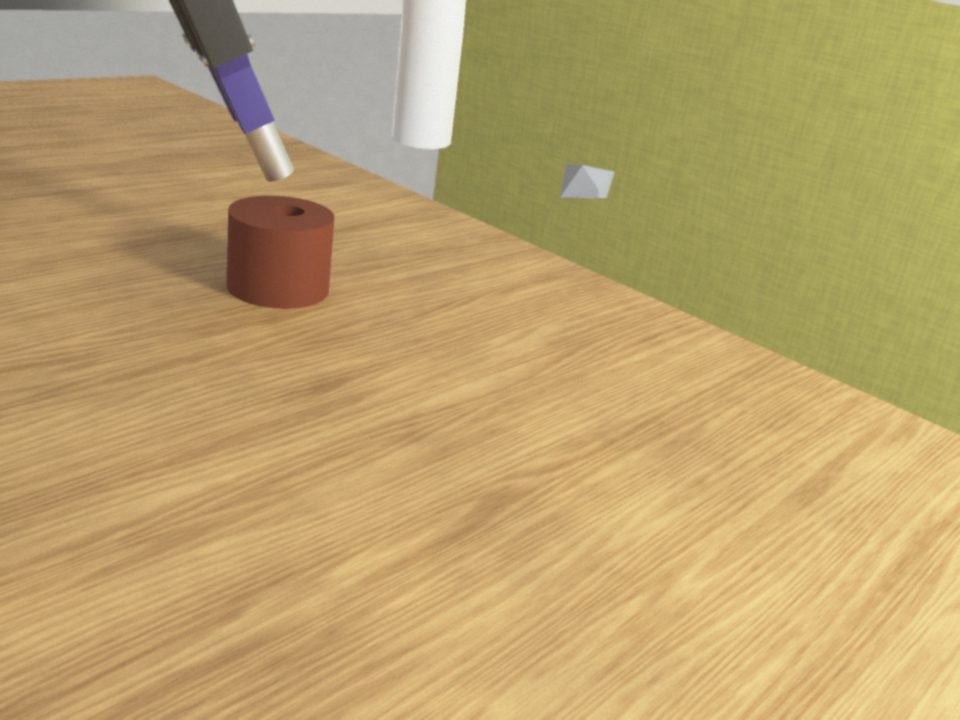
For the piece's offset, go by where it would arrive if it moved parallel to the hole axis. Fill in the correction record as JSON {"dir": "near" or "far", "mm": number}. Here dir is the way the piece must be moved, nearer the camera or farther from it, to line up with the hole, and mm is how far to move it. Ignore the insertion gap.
{"dir": "near", "mm": 13}

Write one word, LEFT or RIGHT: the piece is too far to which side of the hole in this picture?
LEFT

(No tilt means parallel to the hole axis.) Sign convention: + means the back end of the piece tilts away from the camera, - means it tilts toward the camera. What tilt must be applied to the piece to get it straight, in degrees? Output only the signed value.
+5

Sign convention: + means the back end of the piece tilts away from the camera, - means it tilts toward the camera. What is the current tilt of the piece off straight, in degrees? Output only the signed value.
-5

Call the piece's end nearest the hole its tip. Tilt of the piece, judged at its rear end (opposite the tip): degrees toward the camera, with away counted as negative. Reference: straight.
5°

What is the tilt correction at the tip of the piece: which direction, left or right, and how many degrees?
Left, 26°

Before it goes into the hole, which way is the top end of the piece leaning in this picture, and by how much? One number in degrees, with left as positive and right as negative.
26°

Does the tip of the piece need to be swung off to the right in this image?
No.
